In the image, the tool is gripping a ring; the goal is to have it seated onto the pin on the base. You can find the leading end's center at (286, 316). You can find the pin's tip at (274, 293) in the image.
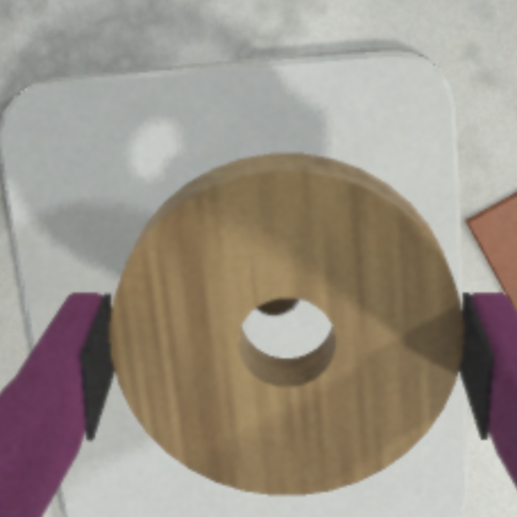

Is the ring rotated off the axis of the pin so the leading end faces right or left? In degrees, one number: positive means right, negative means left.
-0.1
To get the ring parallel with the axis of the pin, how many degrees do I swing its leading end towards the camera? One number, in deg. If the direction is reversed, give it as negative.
-0.1
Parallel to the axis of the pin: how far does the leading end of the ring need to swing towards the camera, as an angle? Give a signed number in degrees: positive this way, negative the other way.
-0.1
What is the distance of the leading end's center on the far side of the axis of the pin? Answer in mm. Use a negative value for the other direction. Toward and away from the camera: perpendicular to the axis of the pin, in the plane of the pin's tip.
-0.3
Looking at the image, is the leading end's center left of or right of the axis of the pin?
right
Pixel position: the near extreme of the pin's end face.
(274, 270)
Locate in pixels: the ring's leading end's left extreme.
(119, 314)
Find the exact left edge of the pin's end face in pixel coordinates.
(250, 292)
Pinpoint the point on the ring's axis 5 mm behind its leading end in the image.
(286, 330)
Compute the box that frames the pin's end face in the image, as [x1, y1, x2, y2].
[250, 270, 298, 315]
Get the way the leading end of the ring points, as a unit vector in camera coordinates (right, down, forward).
[0.00, -0.35, 0.94]
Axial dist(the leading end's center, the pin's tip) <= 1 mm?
no
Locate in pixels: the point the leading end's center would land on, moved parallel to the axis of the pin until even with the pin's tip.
(286, 291)
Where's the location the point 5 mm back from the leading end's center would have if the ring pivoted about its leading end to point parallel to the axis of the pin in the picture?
(286, 330)
